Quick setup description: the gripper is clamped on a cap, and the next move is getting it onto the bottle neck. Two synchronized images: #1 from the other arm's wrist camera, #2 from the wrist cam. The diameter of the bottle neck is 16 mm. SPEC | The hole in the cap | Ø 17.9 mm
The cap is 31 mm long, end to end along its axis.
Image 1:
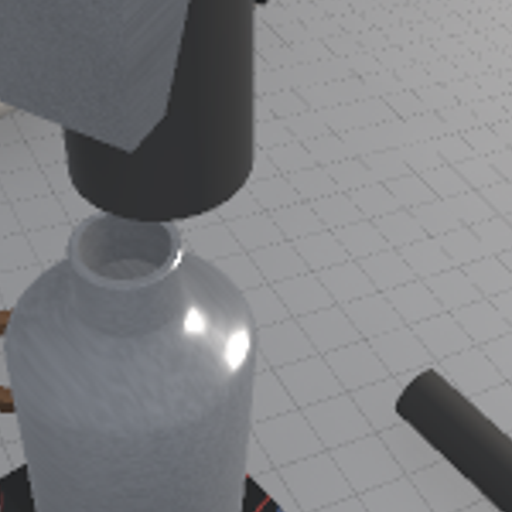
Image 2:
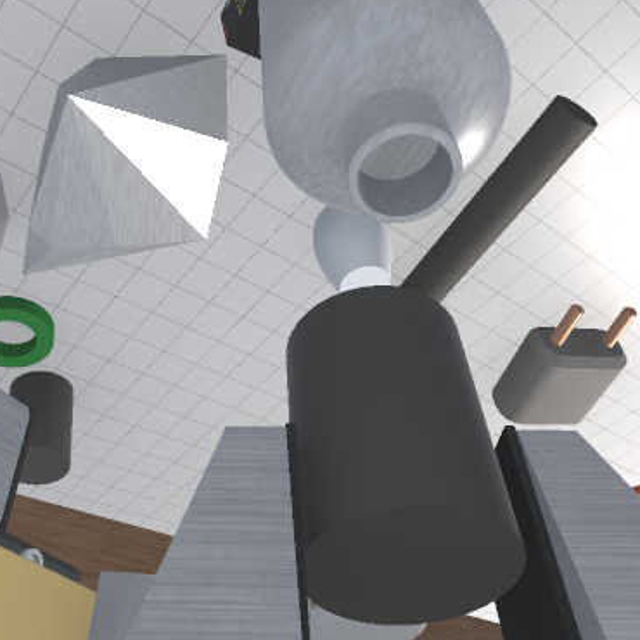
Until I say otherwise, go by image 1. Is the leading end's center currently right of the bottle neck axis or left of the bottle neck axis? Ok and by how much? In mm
5 mm right

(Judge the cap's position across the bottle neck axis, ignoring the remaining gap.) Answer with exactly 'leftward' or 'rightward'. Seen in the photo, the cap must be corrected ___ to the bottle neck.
leftward

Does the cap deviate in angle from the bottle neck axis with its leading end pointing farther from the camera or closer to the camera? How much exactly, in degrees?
0°

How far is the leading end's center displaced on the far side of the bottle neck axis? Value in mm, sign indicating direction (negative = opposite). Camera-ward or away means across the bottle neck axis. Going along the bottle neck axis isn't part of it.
-11

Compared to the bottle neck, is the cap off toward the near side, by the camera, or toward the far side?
Toward the near side, 11 mm.

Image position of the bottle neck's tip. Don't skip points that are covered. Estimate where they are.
(124,244)

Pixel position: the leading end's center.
(160,159)

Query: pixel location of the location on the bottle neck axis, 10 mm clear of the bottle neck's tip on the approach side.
(121,191)

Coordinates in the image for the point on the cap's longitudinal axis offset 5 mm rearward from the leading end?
(158,125)

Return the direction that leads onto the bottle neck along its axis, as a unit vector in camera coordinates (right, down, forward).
[0.10, 0.79, 0.61]

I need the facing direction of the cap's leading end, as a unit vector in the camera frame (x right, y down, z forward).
[0.12, 0.79, 0.60]

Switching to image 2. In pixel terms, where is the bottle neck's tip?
(404,177)

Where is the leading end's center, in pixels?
(371,351)

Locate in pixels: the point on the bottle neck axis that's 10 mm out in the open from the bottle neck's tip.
(416,218)

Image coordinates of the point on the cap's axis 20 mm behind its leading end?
(393,480)

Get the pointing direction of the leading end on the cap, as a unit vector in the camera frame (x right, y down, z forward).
[0.02, -0.68, 0.73]

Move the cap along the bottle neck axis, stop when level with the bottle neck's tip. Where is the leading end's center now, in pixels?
(350,235)

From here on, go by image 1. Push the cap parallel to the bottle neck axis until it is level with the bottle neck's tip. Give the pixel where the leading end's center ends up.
(164,300)

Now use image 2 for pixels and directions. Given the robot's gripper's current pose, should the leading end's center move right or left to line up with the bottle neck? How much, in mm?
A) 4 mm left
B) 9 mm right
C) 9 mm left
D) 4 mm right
B

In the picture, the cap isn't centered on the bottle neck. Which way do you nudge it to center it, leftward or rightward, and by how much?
Rightward, 9 mm
